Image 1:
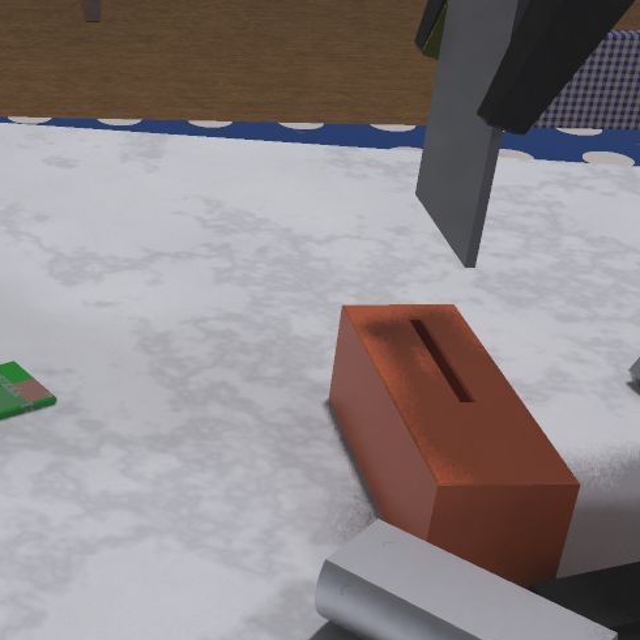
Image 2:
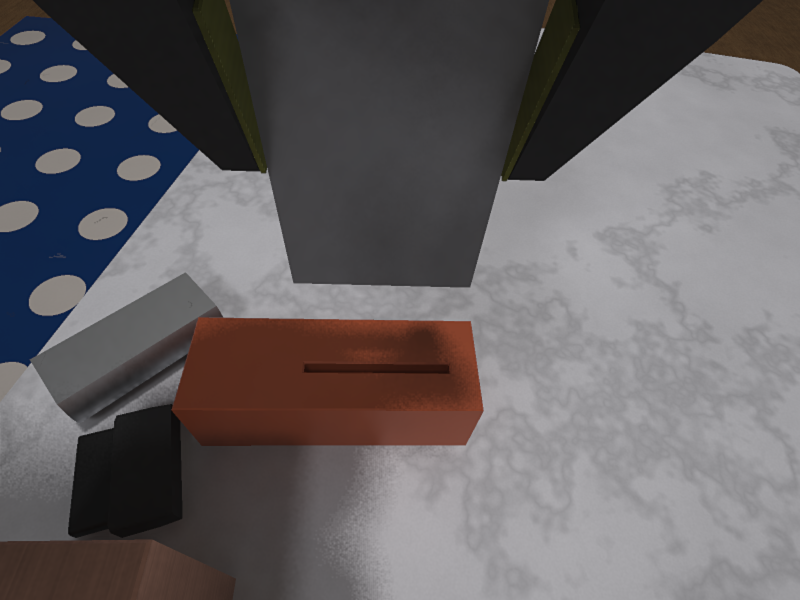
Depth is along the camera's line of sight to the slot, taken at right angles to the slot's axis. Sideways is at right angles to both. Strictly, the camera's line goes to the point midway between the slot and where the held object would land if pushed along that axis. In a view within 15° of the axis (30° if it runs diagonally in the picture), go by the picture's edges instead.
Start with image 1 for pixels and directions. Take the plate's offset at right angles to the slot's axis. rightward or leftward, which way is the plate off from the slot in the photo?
leftward

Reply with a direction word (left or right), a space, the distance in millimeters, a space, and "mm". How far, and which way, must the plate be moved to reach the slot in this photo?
right 5 mm
